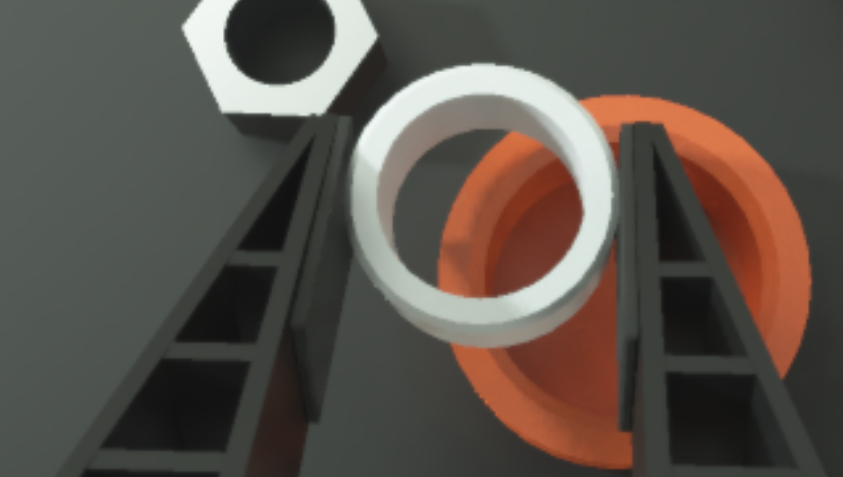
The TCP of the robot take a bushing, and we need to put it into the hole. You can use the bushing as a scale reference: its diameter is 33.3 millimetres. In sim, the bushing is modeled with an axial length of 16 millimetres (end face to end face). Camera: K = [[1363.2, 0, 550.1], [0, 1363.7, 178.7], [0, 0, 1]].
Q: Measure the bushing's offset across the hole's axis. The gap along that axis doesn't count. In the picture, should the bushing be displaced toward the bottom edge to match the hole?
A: Yes
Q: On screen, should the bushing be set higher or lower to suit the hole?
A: lower
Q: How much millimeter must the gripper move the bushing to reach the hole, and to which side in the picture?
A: 18 mm to the right
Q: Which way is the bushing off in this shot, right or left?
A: It's off to the left.
